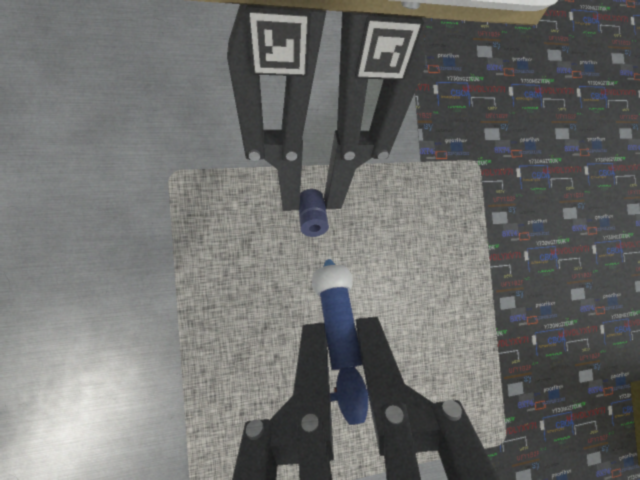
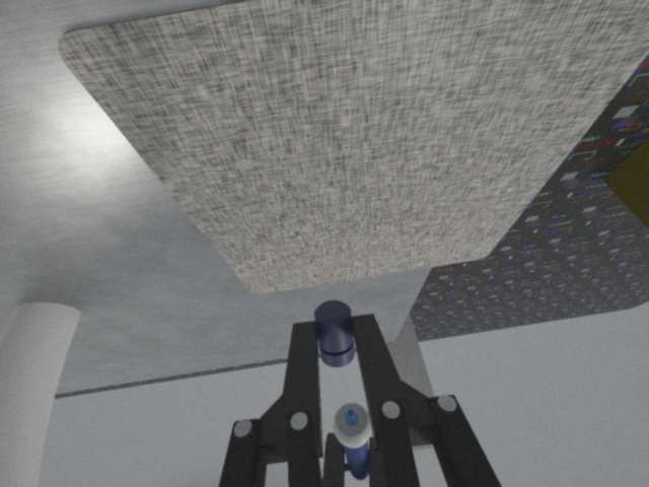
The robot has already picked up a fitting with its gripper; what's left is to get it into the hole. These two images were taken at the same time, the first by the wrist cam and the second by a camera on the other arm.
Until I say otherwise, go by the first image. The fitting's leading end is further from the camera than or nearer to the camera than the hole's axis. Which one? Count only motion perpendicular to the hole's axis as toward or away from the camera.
Nearer
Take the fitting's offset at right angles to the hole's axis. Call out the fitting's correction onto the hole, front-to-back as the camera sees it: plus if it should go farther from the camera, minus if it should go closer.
+8.6 mm
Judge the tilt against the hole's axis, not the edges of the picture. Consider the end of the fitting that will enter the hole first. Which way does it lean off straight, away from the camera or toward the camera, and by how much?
Toward the camera, 8°
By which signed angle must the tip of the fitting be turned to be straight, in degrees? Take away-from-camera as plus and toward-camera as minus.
+8°
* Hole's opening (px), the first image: (314, 228)
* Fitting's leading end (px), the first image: (328, 260)
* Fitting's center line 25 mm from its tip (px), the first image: (338, 315)
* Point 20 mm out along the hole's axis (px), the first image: (319, 260)
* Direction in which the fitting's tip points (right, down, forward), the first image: [-0.15, -0.88, 0.45]
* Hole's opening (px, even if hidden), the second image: (337, 353)
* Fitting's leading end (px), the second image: (350, 412)
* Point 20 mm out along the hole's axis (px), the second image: (341, 386)
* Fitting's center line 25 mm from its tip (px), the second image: (355, 440)
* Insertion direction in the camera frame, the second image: [-0.11, -0.91, -0.39]
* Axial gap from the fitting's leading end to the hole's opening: 25.9 mm
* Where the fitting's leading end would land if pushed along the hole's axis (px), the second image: (345, 369)
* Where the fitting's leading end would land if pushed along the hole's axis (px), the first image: (321, 216)
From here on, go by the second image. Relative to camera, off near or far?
Near
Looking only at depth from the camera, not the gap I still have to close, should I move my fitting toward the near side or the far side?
Toward the far side.
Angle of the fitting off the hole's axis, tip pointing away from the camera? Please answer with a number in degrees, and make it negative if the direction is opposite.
-8
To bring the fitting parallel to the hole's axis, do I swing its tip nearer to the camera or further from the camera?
Further
